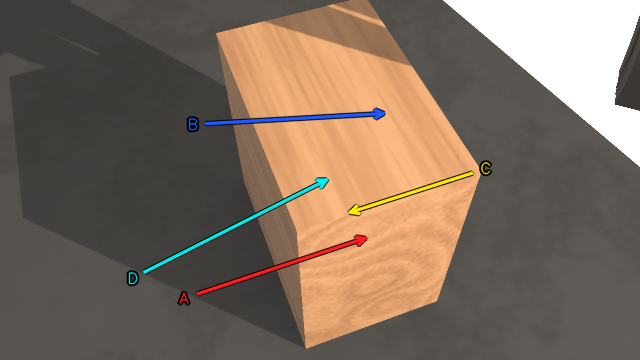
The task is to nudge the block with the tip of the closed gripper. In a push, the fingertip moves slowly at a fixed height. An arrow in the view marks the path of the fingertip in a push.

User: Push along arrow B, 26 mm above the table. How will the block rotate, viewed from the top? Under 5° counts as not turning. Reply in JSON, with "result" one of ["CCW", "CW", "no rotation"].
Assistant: {"result": "CW"}
